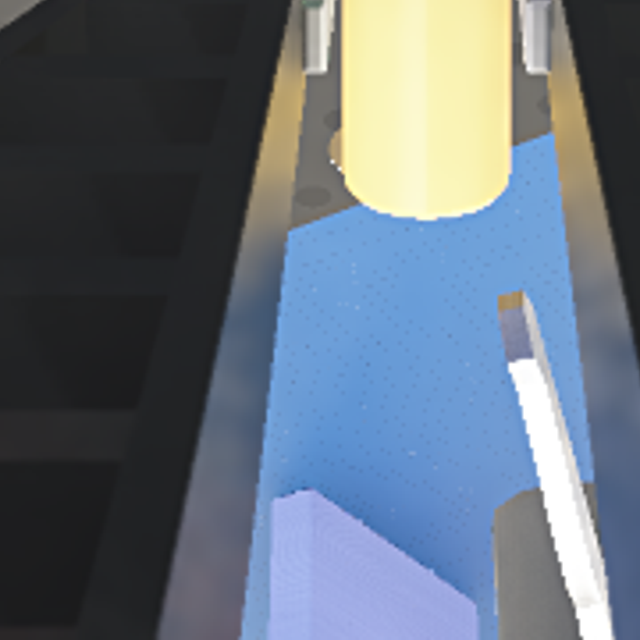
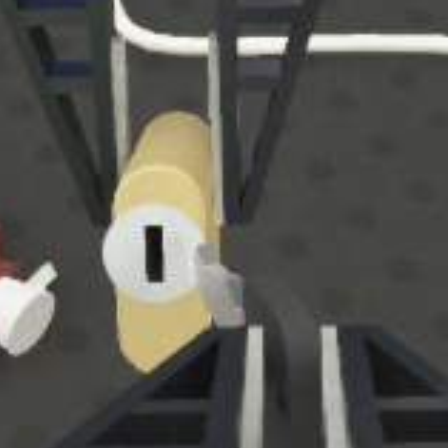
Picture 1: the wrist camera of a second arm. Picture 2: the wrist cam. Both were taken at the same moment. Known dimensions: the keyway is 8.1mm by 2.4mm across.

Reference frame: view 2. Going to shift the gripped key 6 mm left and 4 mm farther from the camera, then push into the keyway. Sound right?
No. Swing the gripped key's rear end 14° left and 4° farther from the camera, pivoting on its tip. Turn it 3° clockwise, as seen from its rear end. Then make that move, and slide it straight in.
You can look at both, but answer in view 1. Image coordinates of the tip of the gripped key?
(510, 300)
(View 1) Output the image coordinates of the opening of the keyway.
(417, 146)
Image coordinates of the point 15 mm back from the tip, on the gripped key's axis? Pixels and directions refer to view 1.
(559, 478)
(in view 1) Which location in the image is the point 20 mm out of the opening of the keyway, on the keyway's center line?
(417, 389)
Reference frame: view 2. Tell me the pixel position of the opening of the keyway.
(154, 253)
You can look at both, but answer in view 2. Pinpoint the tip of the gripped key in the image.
(202, 261)
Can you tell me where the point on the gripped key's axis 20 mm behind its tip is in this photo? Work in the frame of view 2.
(238, 315)
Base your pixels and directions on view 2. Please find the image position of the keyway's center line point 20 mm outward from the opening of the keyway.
(138, 306)
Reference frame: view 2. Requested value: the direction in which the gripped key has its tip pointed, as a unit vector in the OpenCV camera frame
[-0.26, -0.21, 0.94]
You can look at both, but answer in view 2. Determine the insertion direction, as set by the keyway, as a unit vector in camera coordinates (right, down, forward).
[0.00, -0.23, 0.97]
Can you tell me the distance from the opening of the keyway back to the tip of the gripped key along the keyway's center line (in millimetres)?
11
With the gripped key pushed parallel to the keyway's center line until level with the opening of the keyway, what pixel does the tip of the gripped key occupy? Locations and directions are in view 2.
(207, 234)
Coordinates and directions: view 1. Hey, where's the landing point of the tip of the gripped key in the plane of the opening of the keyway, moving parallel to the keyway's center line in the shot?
(511, 160)
